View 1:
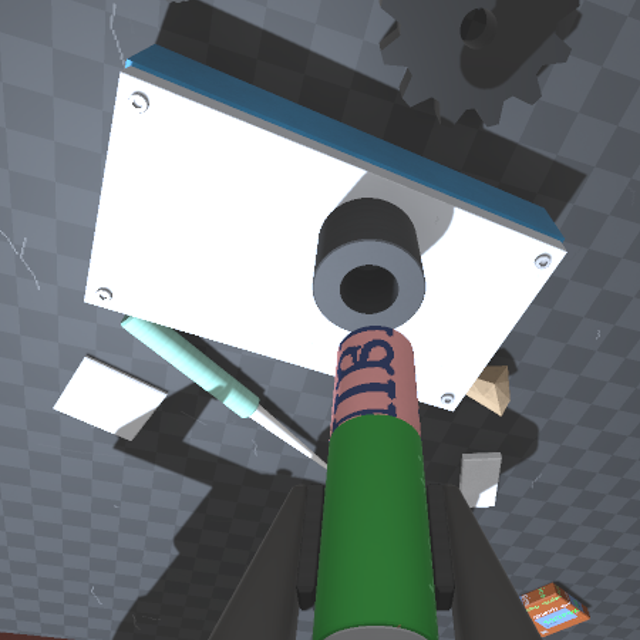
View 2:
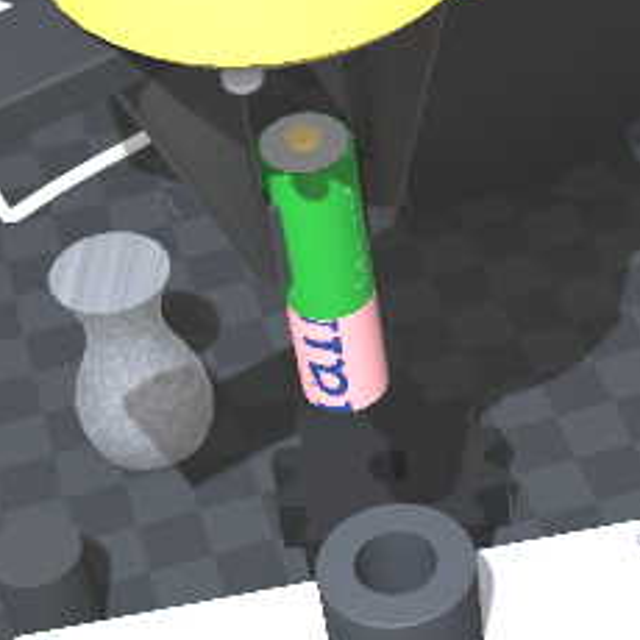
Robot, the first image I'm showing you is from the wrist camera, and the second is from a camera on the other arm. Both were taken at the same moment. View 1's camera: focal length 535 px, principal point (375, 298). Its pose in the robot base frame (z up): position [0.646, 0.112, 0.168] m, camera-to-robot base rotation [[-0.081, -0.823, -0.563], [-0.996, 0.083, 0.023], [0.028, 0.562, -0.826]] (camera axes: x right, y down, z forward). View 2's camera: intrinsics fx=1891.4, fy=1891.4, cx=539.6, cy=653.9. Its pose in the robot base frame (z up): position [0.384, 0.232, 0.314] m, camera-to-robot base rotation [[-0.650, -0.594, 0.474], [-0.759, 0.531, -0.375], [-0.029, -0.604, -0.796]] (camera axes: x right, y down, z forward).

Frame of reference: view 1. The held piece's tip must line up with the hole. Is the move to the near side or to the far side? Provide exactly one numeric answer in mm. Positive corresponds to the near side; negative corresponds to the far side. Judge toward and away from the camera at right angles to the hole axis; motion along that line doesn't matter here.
-9.9
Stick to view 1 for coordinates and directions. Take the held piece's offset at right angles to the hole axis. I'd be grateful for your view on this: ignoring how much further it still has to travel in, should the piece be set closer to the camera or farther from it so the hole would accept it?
farther
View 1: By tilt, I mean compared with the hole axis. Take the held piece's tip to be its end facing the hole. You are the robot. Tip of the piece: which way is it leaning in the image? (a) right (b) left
a
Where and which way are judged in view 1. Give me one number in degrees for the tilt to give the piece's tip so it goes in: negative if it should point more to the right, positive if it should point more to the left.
+2°
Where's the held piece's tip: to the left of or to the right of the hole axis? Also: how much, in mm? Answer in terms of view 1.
right, 0.8 mm
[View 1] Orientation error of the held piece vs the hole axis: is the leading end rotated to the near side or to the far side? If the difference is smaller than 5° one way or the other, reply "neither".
neither
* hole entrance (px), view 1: (369, 290)
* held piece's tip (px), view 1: (375, 354)
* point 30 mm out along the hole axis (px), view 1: (371, 369)
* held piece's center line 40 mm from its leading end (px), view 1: (375, 565)
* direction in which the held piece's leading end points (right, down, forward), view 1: [0.00, -0.58, 0.81]
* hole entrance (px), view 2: (395, 562)
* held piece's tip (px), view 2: (345, 381)
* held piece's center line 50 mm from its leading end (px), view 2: (303, 142)
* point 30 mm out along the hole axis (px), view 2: (379, 446)
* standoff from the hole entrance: 36.9 mm
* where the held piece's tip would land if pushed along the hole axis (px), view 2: (368, 527)
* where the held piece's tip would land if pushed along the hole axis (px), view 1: (371, 256)
